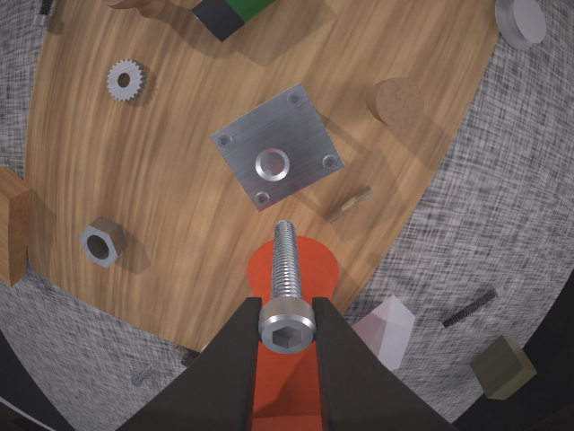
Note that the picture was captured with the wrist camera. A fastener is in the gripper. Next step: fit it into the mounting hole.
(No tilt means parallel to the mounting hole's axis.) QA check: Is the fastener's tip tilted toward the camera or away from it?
The tip is tilted 2° away from the camera.
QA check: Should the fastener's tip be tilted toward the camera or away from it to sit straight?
The tip should be tilted 2° toward the camera.
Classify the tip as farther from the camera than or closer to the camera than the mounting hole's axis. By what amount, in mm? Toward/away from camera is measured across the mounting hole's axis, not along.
28 mm farther
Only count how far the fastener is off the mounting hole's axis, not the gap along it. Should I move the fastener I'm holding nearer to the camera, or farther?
I should move it nearer.
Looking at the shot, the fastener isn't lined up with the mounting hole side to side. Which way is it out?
Right
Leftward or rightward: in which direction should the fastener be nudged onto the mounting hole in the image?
Leftward
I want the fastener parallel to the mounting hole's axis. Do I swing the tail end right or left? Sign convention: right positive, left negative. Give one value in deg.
-1
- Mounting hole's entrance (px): (272, 164)
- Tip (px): (284, 229)
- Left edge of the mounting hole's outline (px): (259, 164)
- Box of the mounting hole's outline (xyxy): [259, 152, 284, 176]
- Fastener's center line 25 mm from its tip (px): (285, 256)
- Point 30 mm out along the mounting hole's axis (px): (268, 185)
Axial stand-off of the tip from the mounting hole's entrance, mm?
Unclear from nearly end-on: roughly 3 to 17 mm. A side view would help.
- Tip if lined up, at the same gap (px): (271, 168)
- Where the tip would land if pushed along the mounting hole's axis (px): (284, 222)
